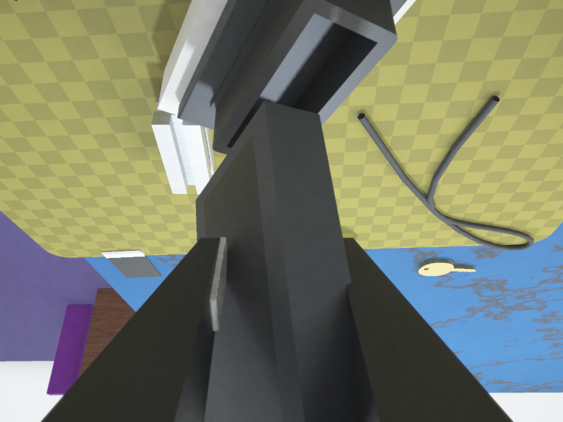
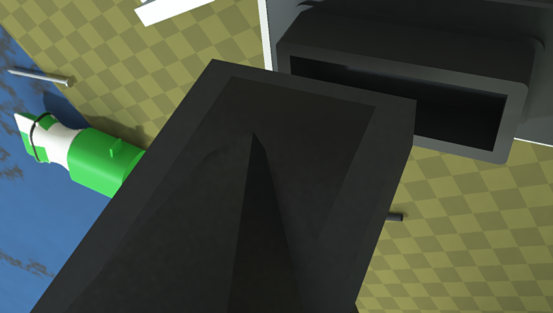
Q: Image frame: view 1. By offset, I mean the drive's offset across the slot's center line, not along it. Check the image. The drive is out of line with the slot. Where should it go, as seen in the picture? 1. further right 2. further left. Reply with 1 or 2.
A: 1

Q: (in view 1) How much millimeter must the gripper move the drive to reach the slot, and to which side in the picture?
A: 12.9 mm to the right

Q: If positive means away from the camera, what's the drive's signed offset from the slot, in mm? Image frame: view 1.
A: +14.1 mm

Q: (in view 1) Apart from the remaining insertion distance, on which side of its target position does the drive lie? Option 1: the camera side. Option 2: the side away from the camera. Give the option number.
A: 2

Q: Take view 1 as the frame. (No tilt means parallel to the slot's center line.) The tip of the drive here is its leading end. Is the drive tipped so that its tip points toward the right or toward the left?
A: Its tip points toward the left.

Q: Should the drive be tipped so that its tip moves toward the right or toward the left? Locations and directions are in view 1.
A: Its tip should move toward the right.

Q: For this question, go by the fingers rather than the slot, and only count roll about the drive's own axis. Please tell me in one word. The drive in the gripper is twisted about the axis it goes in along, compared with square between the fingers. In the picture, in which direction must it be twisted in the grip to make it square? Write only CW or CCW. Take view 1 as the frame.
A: CCW

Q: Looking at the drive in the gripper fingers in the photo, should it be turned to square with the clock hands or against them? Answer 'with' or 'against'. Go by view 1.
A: against

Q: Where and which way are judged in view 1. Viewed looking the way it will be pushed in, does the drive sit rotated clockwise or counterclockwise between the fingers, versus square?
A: clockwise

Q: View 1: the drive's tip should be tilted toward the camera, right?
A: no

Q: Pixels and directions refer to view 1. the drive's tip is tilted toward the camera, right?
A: yes

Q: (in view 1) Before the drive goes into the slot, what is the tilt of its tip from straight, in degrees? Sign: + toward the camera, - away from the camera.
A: +4°
